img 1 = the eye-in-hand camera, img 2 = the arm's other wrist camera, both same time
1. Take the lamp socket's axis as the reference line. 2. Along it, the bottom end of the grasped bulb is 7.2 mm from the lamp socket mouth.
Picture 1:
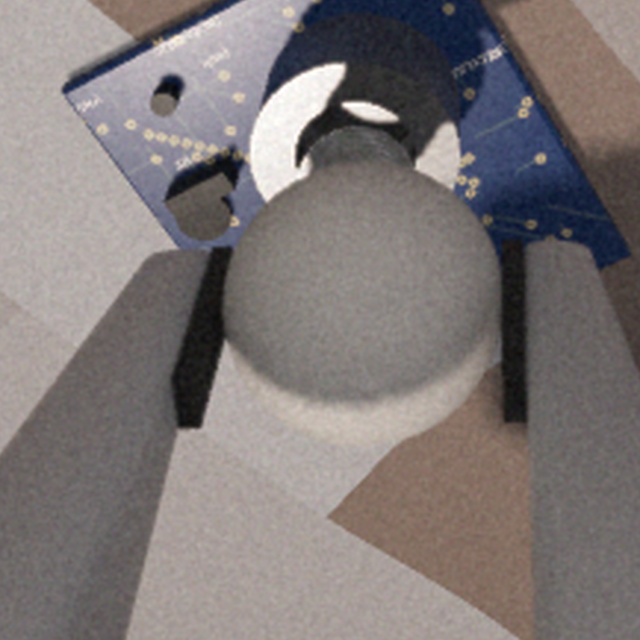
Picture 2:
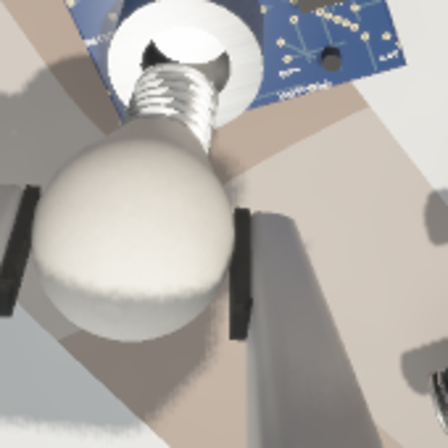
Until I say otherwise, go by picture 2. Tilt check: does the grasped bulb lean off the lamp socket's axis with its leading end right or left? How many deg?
5.1 degrees right

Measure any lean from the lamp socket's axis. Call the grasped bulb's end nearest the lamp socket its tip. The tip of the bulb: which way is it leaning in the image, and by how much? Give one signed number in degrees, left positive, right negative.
-5.1°

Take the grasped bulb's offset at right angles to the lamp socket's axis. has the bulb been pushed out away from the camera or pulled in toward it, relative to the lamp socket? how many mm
pushed out away from the camera, 1.1 mm

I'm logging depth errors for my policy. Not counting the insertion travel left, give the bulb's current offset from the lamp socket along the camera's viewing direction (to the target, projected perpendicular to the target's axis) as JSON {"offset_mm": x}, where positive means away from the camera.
{"offset_mm": 1.1}

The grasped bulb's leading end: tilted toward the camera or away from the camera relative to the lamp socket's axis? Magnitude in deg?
7.2 degrees toward

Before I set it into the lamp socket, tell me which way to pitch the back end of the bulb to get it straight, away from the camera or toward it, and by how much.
Toward the camera by 7.2°

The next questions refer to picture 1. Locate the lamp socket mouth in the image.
(355, 157)

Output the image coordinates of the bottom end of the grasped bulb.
(356, 179)

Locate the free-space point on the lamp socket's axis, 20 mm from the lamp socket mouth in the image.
(344, 246)

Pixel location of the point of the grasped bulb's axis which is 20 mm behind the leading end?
(361, 253)

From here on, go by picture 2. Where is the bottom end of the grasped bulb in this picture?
(177, 95)

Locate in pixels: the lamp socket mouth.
(185, 67)

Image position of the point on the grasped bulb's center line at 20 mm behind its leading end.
(150, 181)

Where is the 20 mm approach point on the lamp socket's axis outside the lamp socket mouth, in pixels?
(174, 136)

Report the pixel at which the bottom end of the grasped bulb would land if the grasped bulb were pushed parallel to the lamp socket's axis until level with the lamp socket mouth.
(181, 72)

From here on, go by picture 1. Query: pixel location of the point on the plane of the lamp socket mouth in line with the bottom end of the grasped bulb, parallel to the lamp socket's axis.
(360, 149)
